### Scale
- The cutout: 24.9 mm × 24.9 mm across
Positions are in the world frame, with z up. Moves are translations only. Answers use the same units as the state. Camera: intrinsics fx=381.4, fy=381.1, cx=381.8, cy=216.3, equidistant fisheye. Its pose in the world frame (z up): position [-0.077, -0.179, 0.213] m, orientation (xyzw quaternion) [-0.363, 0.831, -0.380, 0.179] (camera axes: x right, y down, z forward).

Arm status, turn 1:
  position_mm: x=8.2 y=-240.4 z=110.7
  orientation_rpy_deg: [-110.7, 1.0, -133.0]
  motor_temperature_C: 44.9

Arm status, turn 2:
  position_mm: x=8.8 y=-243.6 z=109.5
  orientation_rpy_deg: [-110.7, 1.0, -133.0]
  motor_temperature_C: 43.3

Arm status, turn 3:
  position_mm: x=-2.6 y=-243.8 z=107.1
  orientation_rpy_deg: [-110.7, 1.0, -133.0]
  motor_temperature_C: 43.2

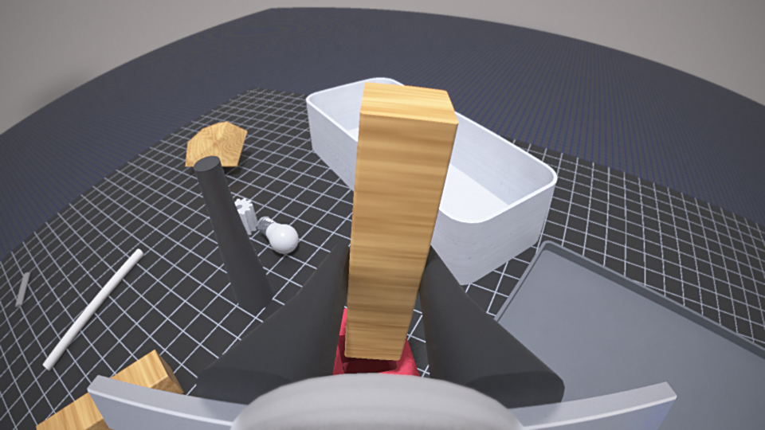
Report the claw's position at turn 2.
x=8.8 y=-243.6 z=109.5

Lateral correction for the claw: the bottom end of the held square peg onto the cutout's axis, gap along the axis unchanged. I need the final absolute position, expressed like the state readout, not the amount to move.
x=0.6 y=-241.2 z=107.1
